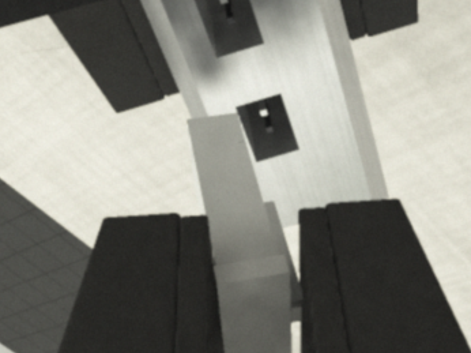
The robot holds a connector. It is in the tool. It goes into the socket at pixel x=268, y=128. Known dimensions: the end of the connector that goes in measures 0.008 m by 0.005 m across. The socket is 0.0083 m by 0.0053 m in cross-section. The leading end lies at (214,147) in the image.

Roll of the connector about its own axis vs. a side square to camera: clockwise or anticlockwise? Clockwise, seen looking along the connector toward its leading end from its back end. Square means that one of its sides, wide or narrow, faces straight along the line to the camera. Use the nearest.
clockwise

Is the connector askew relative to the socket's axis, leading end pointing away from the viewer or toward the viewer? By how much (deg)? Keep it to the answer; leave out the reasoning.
away, 1 deg

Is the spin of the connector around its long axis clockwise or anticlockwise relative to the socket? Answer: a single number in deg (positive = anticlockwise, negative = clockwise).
-14

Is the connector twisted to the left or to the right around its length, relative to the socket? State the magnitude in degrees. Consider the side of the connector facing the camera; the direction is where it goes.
right, 14 deg

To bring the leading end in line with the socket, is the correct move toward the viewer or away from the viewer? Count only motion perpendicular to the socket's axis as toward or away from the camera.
away

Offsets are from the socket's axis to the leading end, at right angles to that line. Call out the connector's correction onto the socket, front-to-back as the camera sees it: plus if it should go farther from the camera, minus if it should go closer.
+5.1 mm

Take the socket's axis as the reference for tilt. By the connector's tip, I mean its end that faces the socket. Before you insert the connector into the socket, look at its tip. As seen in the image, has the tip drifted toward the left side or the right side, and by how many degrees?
The left side, 5 degrees

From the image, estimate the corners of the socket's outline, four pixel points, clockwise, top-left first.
(235,106), (280,93), (299,149), (256,162)

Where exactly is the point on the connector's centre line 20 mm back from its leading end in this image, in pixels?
(247,285)

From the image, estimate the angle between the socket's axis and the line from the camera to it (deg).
36 deg

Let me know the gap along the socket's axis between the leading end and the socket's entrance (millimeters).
9.0 mm

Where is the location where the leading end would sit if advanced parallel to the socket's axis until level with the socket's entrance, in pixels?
(209,98)
